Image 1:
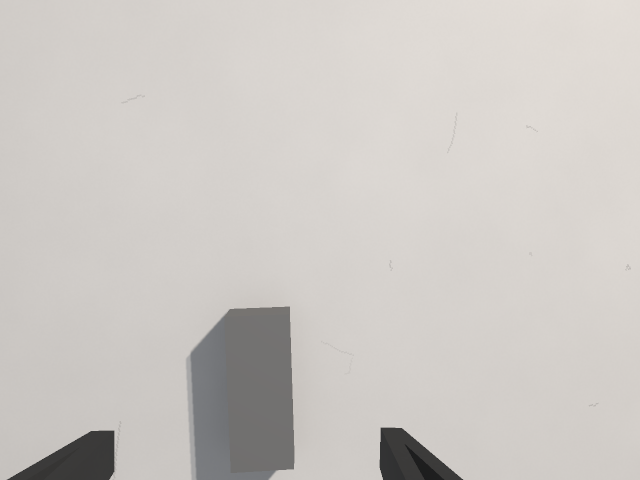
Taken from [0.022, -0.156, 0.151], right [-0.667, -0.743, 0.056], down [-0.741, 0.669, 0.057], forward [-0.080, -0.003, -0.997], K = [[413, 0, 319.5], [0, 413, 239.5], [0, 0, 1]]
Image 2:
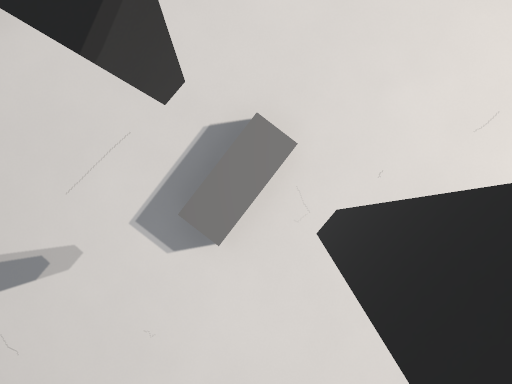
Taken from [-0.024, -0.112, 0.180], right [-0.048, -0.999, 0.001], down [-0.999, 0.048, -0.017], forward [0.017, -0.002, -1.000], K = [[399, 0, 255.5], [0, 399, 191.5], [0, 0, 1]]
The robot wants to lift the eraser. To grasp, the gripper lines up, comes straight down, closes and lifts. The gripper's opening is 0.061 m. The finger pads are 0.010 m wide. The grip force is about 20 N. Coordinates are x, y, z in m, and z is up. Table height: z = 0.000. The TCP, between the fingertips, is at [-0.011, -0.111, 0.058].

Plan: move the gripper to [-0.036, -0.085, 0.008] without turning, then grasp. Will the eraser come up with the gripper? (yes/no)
yes
